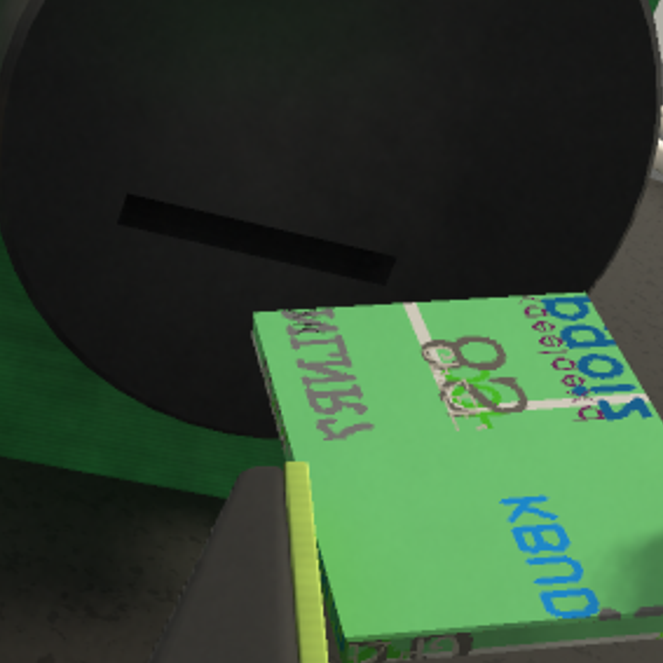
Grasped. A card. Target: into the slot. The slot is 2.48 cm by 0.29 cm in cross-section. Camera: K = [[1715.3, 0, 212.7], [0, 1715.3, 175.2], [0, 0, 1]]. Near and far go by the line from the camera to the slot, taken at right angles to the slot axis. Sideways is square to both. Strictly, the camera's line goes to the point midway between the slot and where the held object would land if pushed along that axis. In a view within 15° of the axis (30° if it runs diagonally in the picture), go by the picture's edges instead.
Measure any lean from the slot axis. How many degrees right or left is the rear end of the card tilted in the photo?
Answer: 4° left.

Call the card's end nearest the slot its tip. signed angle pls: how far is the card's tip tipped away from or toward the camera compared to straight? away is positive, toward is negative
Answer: -4°

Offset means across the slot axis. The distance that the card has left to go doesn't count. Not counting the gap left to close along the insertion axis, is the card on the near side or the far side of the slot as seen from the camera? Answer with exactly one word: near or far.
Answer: near

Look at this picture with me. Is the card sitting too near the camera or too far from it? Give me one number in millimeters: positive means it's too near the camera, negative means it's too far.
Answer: +3 mm

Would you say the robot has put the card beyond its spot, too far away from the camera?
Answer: No

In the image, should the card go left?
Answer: Yes

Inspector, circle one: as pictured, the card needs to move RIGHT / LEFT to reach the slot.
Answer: Left

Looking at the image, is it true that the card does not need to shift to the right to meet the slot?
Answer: Yes

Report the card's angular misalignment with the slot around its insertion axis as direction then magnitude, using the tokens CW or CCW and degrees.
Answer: CCW 18

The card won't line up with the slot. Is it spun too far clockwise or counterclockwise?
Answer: It's spun 18° too far counterclockwise.
